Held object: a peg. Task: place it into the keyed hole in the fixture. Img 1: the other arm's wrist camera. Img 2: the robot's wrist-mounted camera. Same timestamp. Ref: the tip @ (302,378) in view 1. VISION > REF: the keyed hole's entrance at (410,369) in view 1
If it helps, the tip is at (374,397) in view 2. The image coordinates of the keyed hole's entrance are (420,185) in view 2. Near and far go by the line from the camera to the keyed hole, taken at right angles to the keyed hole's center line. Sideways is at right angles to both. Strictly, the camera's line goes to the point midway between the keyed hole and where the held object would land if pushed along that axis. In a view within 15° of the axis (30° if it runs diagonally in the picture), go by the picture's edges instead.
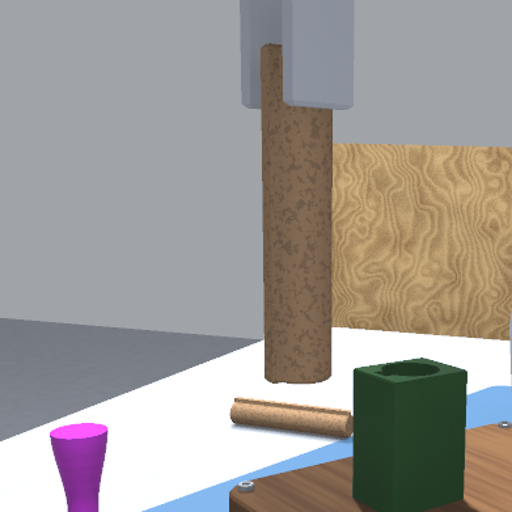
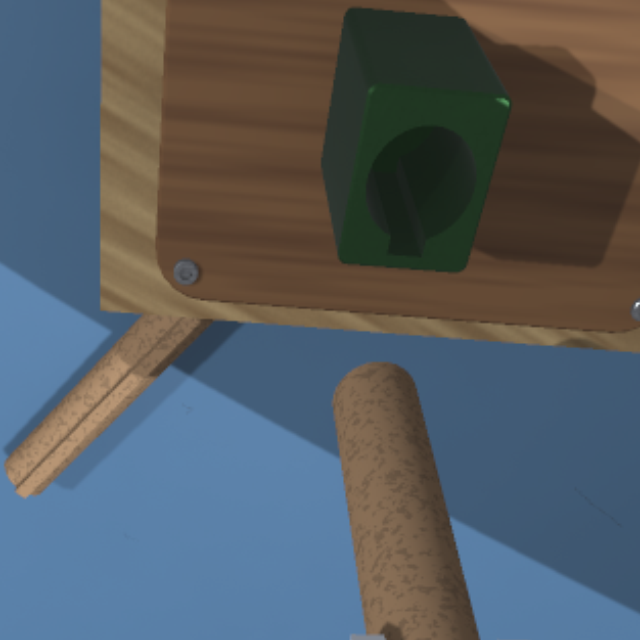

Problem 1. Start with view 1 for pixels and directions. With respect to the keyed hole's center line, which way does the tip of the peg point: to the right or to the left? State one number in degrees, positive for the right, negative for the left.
0
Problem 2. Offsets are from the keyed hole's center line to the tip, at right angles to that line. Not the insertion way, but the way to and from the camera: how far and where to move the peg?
17.1 mm farther from the camera
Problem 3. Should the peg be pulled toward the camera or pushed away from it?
pushed
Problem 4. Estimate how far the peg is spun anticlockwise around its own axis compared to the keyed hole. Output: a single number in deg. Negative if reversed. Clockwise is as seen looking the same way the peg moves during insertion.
2
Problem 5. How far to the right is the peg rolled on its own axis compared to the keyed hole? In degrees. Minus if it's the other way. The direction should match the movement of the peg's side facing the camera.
2
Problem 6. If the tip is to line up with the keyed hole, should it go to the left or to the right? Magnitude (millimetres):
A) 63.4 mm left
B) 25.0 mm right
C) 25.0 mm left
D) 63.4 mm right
B
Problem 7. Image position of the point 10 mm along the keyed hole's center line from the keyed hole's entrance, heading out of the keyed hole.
(411,329)
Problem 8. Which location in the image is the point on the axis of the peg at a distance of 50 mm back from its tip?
(301,148)
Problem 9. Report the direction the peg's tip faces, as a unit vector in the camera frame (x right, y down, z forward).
[-0.03, 0.98, 0.18]
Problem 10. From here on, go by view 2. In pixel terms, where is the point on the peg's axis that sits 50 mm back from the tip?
(418,621)
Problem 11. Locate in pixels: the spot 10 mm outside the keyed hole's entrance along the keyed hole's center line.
(431,217)
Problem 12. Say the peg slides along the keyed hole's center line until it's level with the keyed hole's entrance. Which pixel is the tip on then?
(372,390)
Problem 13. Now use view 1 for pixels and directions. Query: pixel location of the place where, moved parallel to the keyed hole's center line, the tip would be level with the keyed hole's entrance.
(302,386)
